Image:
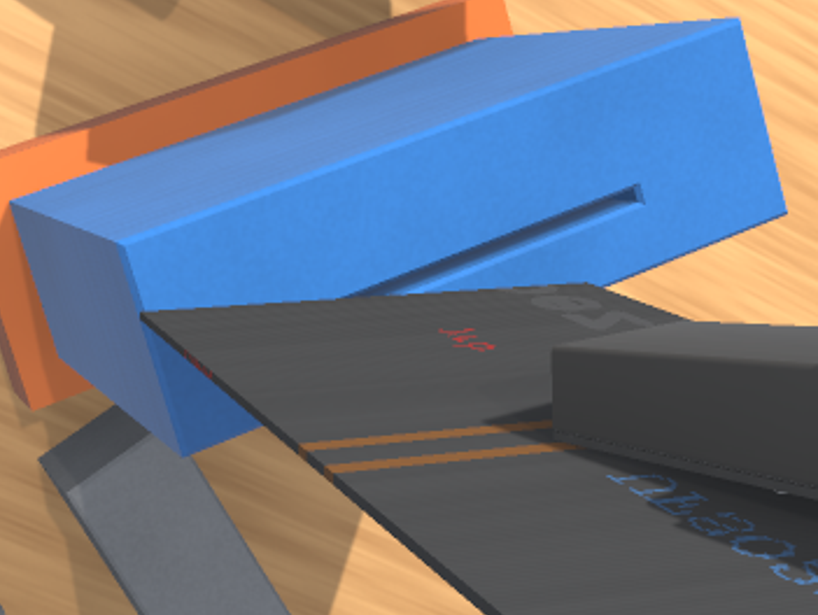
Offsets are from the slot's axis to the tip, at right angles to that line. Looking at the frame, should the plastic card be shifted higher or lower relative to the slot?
Higher
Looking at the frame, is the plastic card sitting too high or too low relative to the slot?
Too low
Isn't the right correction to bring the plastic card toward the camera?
No
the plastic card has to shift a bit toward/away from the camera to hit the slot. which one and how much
away, 7 mm
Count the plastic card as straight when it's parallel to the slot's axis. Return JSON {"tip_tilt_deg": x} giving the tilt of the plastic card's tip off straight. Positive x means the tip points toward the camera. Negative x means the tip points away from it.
{"tip_tilt_deg": 1.7}
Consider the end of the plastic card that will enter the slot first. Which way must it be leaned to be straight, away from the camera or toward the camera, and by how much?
Away from the camera, 1.7°
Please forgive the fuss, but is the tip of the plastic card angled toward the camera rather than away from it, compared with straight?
Yes
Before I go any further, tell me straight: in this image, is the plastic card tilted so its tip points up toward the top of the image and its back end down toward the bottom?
Yes
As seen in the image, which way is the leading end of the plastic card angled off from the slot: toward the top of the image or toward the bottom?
top
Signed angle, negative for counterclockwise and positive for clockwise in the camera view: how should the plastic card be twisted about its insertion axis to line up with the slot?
-16.5°
